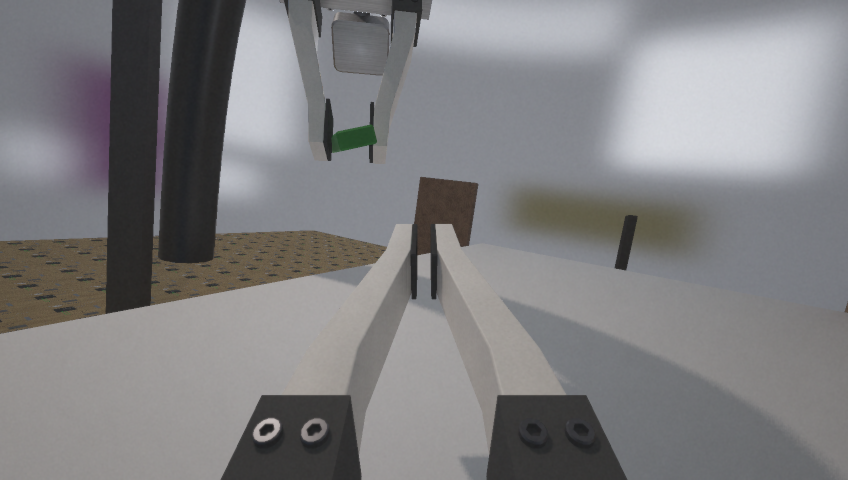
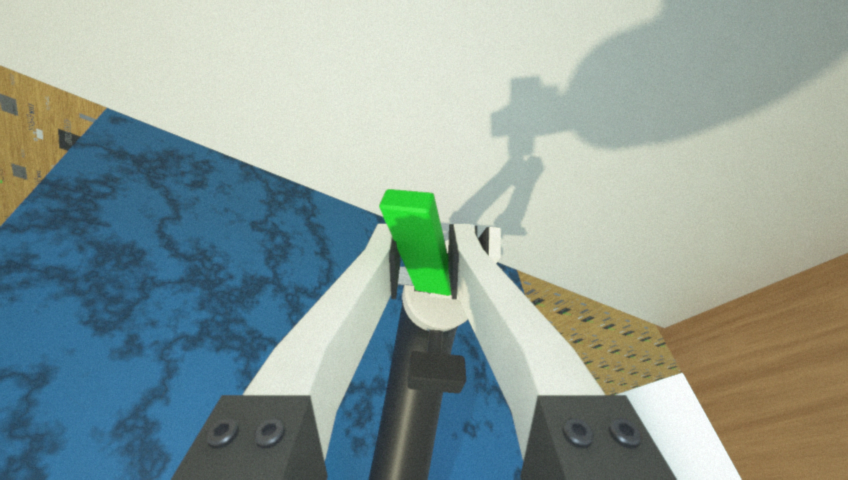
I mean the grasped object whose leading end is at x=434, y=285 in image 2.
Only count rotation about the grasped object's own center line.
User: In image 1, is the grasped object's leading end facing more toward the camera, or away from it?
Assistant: toward

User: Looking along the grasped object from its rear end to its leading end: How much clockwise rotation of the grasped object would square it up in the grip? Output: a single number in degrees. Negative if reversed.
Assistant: -16
